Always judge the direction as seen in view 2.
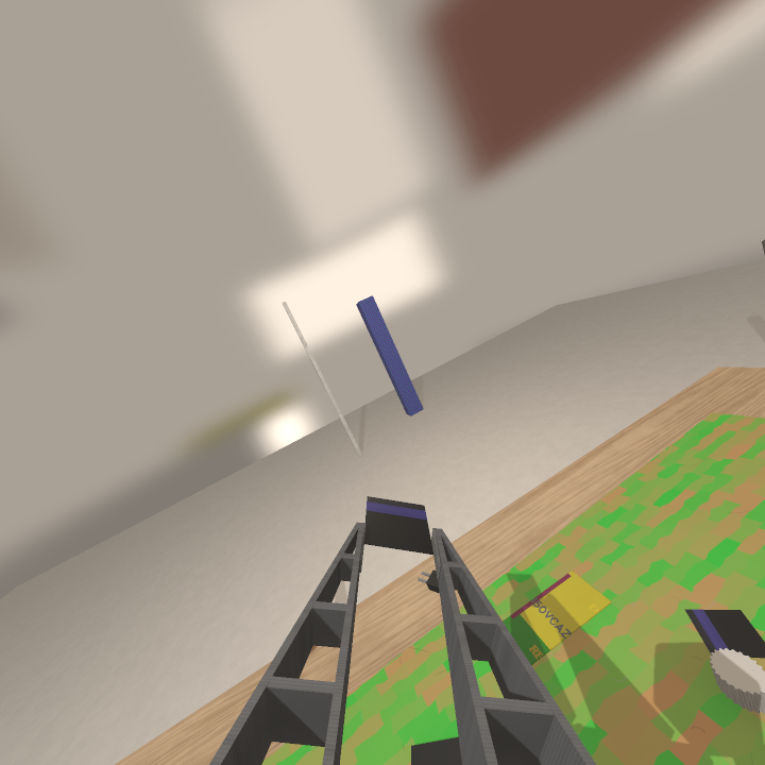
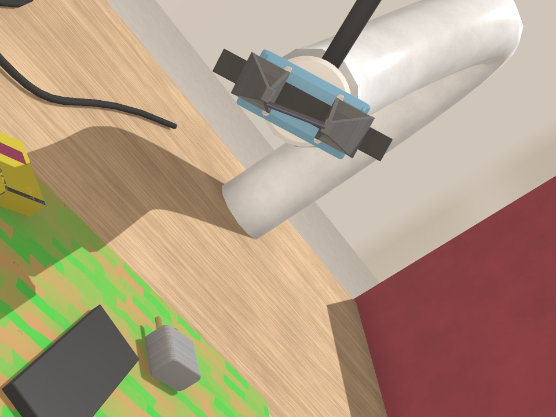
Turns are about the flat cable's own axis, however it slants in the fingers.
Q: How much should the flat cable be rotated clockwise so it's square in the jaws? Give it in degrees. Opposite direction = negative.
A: 7
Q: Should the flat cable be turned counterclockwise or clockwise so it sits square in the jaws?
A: Clockwise
